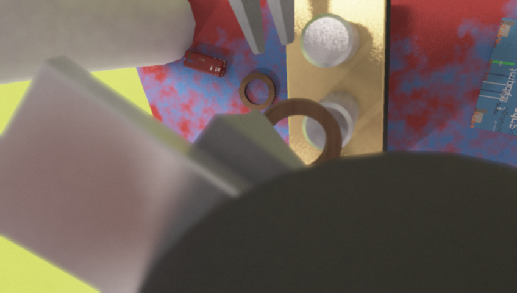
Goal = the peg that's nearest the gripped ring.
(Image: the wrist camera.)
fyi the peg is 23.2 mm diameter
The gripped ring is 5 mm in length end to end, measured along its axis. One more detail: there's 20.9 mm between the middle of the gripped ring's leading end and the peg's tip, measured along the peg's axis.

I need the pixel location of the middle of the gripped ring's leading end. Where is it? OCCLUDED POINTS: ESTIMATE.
(295, 140)

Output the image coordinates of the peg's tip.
(326, 128)

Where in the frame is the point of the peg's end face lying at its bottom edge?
(325, 148)

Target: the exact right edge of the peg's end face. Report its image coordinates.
(348, 129)

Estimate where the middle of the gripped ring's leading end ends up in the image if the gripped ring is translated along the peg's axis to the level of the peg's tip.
(305, 129)

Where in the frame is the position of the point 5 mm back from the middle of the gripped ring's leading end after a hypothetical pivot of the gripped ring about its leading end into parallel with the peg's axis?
(293, 143)

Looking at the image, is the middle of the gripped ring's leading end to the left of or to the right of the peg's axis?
left

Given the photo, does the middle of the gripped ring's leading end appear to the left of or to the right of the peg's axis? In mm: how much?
left, 9.5 mm

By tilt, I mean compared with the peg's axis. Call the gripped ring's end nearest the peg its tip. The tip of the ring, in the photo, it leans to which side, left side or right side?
left

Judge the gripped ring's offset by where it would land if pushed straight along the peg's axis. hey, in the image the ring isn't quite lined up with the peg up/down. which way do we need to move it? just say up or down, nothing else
up

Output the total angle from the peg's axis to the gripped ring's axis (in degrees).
19°

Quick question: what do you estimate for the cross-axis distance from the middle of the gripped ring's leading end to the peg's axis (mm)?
9.7 mm
